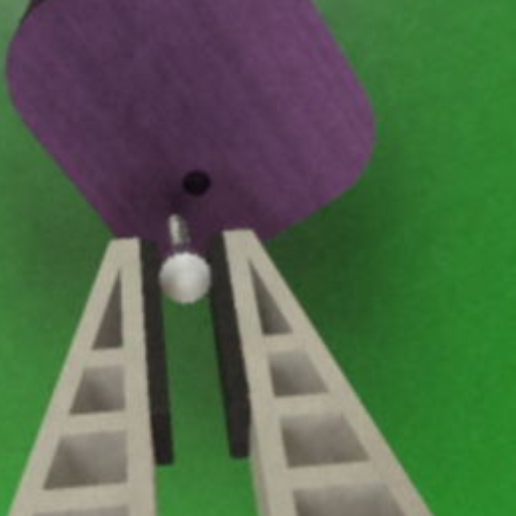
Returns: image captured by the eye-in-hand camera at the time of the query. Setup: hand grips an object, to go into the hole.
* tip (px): [175, 223]
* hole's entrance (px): [196, 183]
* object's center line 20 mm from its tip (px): [183, 266]
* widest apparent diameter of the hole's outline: 29 px
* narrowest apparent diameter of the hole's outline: 26 px
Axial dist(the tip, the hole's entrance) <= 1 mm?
yes
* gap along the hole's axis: 0 mm
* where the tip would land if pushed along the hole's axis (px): [175, 222]
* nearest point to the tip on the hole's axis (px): [197, 184]
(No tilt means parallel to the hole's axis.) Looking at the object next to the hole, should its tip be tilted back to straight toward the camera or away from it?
Its tip should be tilted back toward the camera.
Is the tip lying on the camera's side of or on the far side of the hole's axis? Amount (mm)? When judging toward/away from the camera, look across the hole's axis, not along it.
far side, 6 mm
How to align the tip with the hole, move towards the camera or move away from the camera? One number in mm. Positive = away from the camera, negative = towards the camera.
-6
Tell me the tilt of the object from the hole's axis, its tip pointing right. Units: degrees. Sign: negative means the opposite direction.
-1
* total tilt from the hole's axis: 8°
